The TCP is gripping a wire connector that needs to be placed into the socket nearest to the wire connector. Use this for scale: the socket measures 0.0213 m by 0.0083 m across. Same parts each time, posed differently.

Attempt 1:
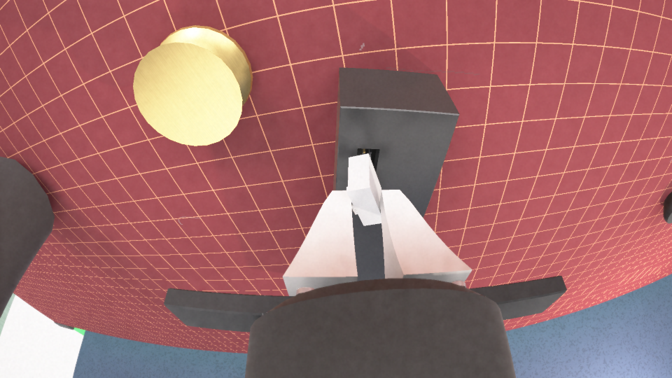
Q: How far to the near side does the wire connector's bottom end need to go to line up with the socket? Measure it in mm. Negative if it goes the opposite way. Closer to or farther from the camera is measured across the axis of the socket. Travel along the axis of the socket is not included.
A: +0.1

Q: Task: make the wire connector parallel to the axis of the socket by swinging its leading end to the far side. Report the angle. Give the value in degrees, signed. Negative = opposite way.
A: +5
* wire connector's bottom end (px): (365, 172)
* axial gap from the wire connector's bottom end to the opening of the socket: 1.6 mm

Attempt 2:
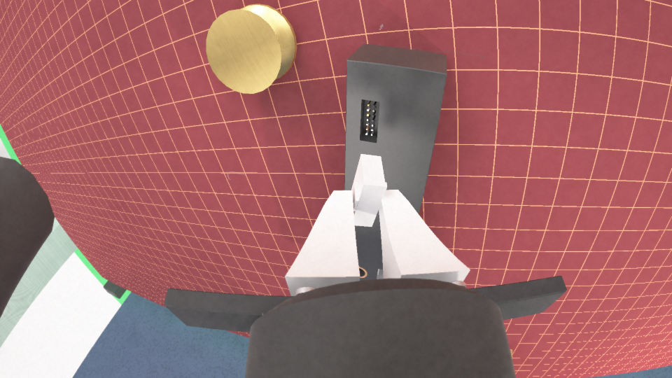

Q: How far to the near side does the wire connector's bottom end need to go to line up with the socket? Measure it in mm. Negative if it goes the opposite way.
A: +5.1

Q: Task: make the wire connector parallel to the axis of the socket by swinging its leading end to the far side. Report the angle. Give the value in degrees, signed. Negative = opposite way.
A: +1
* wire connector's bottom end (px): (365, 174)
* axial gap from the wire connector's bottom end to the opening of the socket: 30.3 mm

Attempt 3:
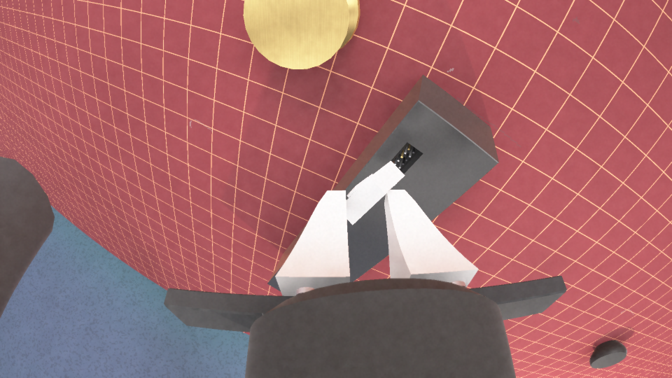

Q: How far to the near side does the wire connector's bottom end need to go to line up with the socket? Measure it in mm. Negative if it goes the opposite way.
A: +0.8

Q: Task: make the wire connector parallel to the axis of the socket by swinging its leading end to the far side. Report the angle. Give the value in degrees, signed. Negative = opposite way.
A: -5
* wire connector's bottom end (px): (383, 183)
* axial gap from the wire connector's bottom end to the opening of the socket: 14.2 mm

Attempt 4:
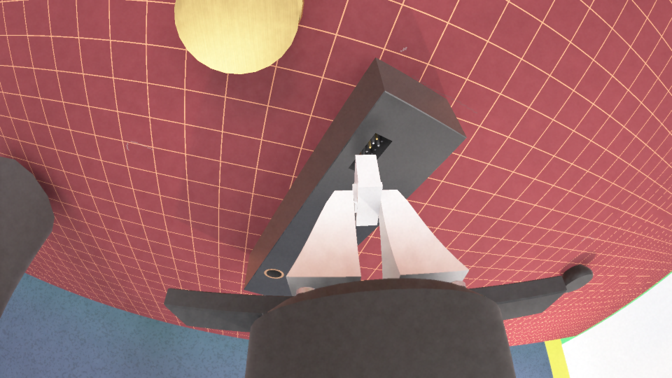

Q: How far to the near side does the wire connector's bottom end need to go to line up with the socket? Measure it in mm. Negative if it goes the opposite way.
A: -0.5

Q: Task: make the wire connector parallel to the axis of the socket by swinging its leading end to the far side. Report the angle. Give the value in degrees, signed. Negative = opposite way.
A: +3
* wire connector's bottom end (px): (364, 173)
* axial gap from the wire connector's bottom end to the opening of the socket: 11.4 mm

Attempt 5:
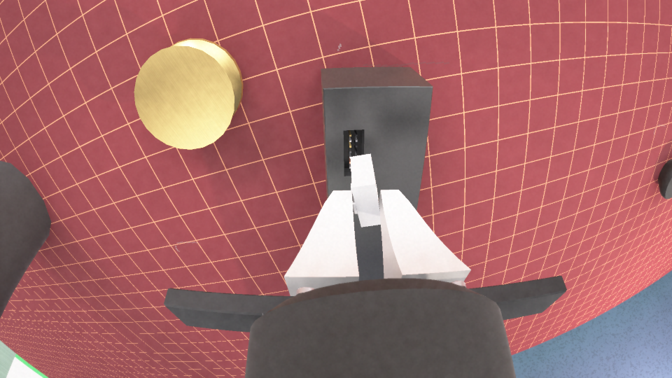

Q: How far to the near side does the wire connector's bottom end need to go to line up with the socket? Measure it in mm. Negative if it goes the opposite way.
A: +4.6

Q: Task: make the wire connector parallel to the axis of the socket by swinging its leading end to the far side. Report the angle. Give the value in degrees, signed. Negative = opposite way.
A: +10
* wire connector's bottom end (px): (364, 174)
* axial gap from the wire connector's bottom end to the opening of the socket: 9.9 mm

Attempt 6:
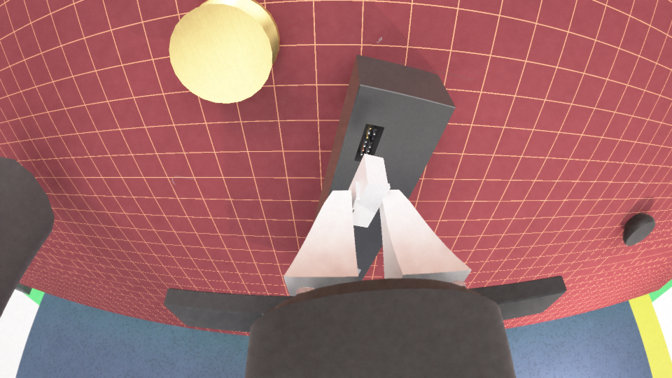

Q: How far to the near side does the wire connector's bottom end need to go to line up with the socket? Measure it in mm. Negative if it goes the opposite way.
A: -2.7

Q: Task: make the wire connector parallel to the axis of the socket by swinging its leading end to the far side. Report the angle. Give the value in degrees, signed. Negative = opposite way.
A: -1
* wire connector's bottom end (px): (364, 175)
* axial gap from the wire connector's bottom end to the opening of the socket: 22.2 mm

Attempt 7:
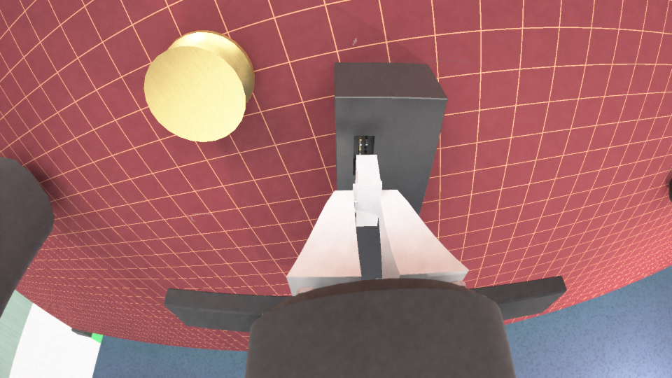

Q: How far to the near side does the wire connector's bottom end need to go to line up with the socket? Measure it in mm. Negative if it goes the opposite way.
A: 0.0

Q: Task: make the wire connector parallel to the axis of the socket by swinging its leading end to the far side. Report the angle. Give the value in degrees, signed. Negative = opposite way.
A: 0
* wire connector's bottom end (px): (365, 174)
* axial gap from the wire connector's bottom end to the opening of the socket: 10.9 mm

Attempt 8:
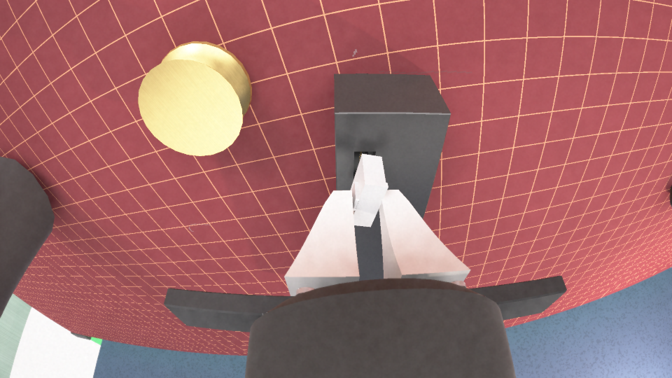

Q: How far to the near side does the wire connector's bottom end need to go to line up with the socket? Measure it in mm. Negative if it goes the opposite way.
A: -2.6

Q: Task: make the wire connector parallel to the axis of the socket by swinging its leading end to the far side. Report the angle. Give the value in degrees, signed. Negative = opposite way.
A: 0
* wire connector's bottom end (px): (364, 174)
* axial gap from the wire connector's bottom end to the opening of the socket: 4.4 mm
